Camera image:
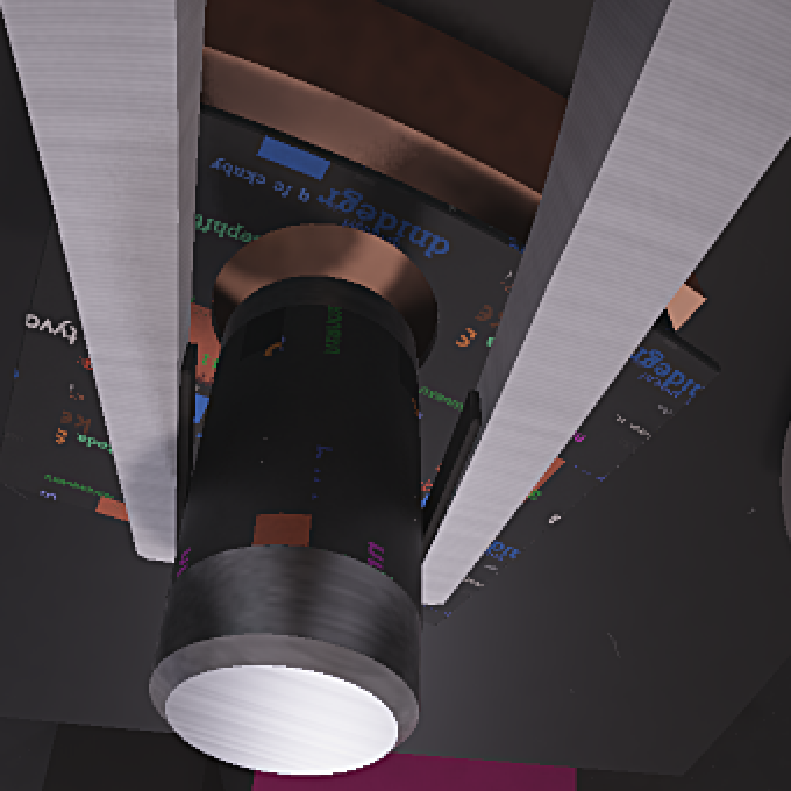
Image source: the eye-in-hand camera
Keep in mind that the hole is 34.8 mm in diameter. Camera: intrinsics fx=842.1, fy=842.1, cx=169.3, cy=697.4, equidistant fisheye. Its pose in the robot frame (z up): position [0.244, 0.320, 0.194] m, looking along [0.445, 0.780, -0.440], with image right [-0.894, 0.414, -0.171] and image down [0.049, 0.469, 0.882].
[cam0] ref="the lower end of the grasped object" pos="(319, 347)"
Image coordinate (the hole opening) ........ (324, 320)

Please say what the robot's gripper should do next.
It's lined up and straight, so slide it straight in.

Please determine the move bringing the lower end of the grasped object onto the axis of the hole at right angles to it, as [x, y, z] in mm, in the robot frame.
[0.4, 1.8, 0.0]

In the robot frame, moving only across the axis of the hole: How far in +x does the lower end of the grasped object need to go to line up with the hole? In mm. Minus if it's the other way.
0.4

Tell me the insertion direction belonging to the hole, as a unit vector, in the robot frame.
[0.00, 0.00, -1.00]
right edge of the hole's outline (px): (437, 334)
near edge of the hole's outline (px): (331, 224)
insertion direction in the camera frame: [0.17, -0.88, 0.44]
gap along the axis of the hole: 9.0 mm
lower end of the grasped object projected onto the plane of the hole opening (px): (322, 311)
